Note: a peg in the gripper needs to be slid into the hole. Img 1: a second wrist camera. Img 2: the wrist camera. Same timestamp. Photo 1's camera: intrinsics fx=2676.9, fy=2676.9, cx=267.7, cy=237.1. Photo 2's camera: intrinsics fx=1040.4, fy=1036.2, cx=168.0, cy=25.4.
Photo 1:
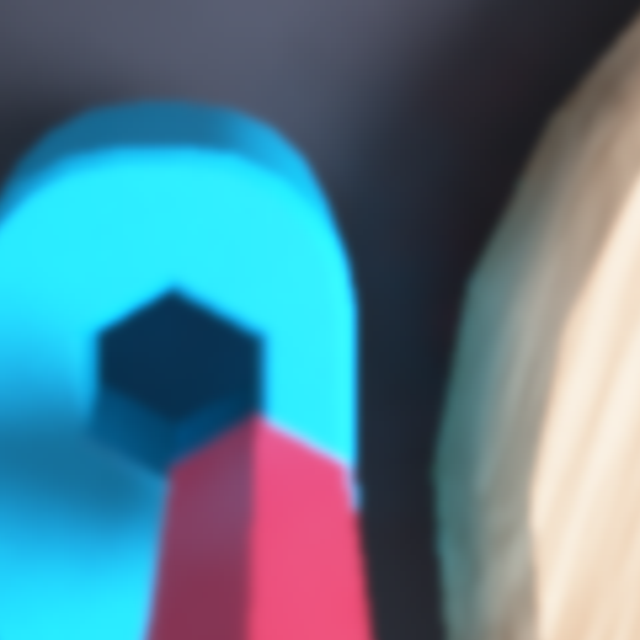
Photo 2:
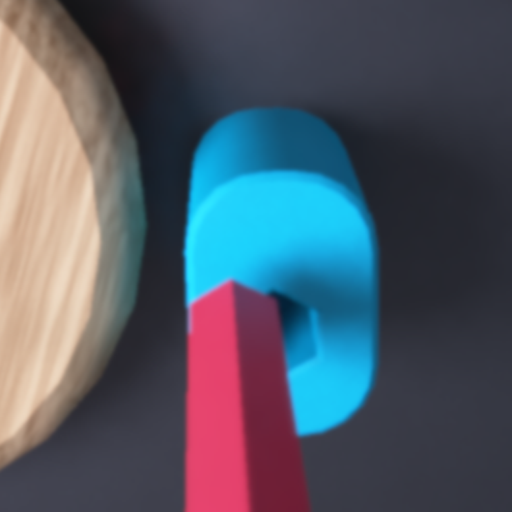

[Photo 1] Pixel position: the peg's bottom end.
(260, 515)
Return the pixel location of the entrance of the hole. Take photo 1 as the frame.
(171, 387)
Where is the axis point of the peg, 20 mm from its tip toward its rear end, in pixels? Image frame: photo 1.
(258, 607)
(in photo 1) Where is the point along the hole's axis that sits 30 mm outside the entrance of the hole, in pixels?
(162, 501)
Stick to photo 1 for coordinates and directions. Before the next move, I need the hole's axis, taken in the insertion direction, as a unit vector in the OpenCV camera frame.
[-0.02, -0.14, 0.99]
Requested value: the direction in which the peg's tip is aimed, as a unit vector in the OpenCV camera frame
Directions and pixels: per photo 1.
[0.00, -0.14, 0.99]
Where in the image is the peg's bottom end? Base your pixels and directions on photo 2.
(233, 324)
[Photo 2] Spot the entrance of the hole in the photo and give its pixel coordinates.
(275, 336)
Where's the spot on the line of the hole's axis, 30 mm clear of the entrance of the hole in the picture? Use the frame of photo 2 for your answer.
(290, 473)
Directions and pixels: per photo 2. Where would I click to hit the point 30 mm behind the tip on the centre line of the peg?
(244, 471)
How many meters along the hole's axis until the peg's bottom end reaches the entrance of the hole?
0.009 m
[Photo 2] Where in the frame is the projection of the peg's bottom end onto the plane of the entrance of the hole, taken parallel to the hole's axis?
(233, 293)
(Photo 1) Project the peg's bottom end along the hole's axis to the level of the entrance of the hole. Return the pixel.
(258, 482)
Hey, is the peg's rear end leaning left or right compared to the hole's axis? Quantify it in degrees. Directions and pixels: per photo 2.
right, 1°
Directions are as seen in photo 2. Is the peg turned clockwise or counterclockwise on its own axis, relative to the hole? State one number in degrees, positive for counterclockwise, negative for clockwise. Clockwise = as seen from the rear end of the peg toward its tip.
+1
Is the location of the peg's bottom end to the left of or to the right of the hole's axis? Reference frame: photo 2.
left
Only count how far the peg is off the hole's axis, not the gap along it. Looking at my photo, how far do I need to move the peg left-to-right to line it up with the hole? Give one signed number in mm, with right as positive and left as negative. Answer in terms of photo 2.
+5 mm
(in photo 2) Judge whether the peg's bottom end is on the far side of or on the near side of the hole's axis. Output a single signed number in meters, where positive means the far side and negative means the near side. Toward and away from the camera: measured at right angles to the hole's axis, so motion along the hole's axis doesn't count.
-0.006
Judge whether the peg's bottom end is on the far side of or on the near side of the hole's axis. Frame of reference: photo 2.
near side
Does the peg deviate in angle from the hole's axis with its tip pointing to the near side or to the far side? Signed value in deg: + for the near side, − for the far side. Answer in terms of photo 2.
0
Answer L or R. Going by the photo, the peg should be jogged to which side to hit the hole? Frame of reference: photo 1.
L
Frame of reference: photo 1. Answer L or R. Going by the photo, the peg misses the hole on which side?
R
